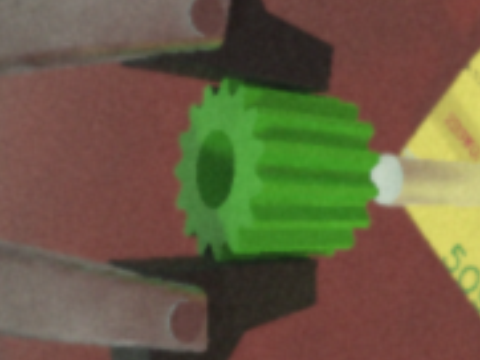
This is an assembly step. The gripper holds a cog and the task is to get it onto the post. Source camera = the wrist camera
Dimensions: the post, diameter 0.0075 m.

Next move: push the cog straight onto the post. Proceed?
Yes. It's lined up and straight, so slide it straight on.
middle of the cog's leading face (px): (327,176)
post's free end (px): (385,179)
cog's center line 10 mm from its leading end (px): (270,172)
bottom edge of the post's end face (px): (383,204)
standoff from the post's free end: 11.7 mm
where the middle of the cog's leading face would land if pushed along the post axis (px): (385,179)
